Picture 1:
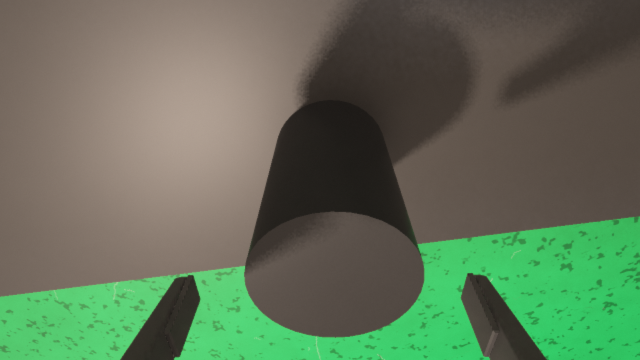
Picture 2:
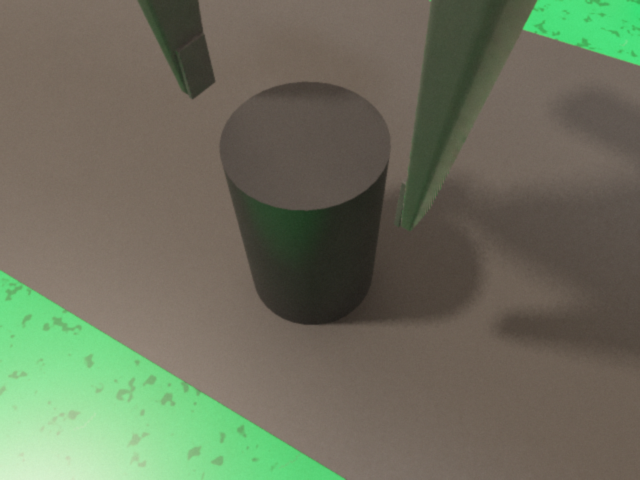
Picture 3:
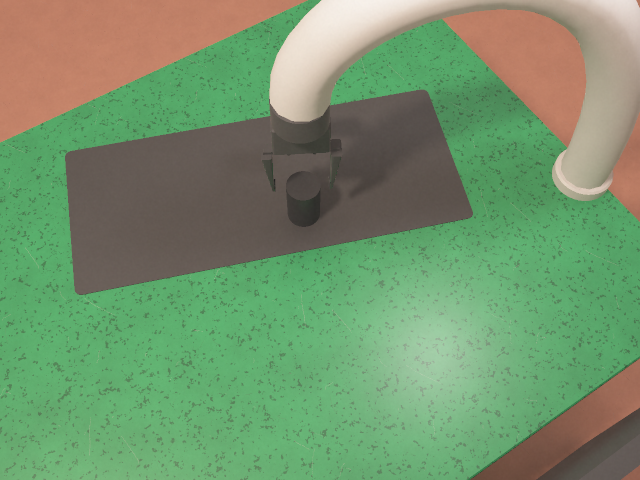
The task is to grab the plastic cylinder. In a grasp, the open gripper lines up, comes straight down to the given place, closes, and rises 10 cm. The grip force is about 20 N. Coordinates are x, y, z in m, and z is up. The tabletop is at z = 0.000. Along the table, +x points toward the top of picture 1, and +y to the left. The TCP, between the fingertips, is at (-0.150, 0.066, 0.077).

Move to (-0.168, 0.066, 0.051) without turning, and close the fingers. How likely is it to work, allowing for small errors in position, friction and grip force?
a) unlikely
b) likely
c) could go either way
c

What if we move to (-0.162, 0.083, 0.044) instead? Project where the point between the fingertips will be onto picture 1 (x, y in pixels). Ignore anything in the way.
(283, 240)

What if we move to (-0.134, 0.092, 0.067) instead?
(239, 219)
